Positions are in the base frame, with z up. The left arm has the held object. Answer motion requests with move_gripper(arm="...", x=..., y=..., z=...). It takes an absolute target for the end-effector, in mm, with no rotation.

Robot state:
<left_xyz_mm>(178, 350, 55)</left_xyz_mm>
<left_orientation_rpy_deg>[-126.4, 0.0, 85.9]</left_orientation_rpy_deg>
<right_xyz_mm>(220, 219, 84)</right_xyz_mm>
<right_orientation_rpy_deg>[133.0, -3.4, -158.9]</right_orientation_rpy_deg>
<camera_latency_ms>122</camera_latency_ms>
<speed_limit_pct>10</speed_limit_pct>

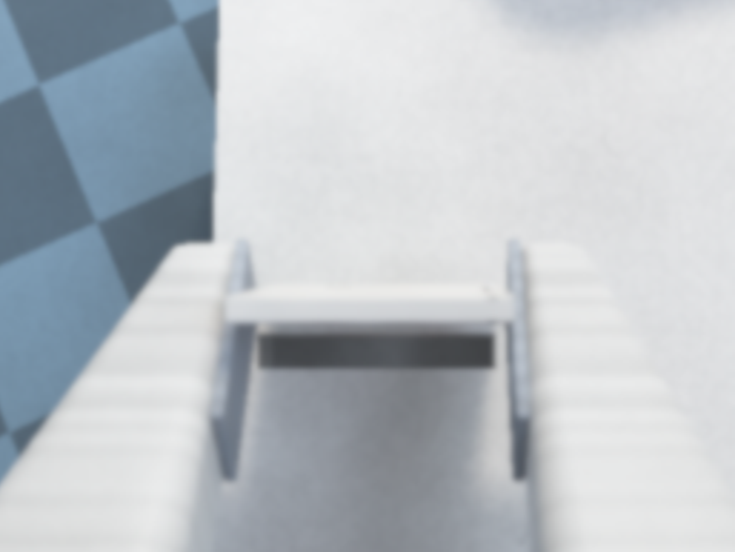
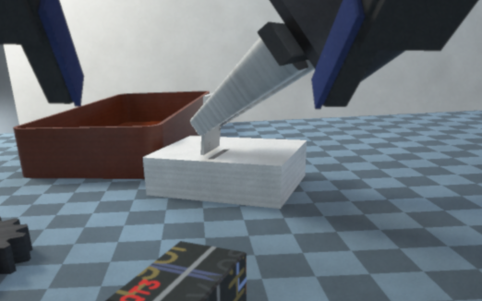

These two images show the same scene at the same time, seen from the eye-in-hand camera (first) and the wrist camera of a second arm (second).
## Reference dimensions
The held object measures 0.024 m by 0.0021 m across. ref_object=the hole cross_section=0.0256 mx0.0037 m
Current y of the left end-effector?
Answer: 350
